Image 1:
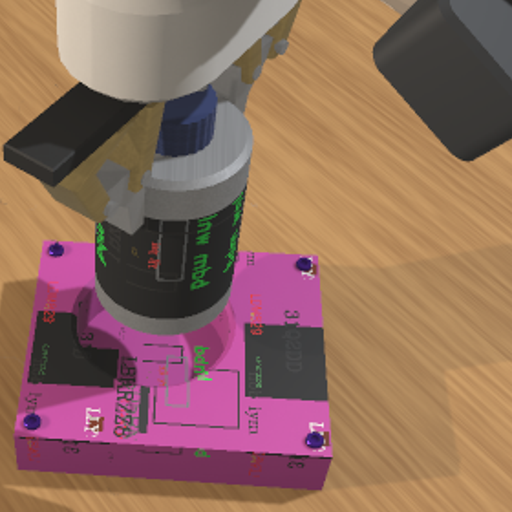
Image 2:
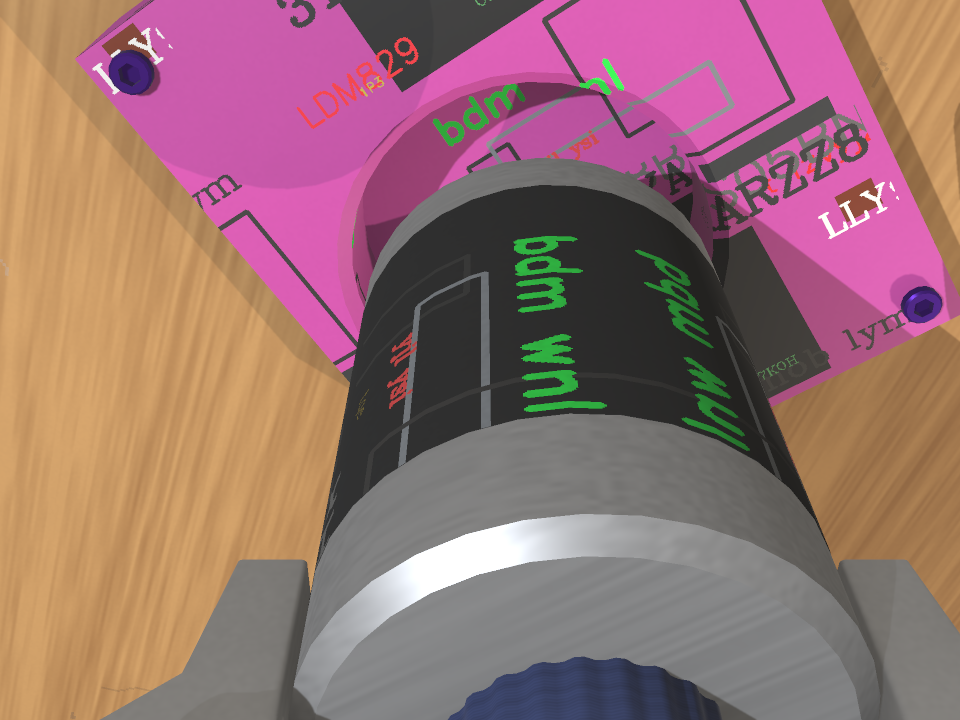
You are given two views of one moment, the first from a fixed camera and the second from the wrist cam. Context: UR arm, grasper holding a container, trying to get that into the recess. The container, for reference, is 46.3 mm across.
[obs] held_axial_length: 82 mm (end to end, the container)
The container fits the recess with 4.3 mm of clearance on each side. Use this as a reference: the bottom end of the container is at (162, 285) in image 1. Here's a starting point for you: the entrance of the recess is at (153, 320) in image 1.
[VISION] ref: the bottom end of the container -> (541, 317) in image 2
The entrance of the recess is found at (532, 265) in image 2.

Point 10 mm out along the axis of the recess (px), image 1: (154, 302)
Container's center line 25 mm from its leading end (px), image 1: (166, 235)
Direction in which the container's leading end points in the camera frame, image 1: [0.00, 0.64, 0.77]
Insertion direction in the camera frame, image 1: [0.01, 0.64, 0.77]
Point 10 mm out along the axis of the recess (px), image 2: (535, 297)
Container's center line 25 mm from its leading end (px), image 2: (551, 427)
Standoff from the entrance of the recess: 21.3 mm
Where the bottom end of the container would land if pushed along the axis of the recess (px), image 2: (533, 246)
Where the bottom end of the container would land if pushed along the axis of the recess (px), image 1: (159, 324)
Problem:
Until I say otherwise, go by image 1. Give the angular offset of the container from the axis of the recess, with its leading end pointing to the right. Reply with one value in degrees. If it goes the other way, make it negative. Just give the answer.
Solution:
0
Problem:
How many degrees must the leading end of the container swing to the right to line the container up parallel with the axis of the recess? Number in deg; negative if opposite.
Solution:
0
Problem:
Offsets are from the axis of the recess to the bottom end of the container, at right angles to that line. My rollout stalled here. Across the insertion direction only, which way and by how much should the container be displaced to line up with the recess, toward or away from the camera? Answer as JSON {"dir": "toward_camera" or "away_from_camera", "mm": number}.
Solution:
{"dir": "away_from_camera", "mm": 1.7}
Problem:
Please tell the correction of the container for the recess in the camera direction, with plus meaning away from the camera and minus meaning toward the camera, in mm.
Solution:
+1.7 mm
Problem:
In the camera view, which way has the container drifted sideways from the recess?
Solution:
To the right
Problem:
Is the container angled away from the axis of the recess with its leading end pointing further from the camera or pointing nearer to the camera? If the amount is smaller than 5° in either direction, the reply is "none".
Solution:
none
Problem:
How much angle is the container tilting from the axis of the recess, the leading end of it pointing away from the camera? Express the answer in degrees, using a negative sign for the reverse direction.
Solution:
0
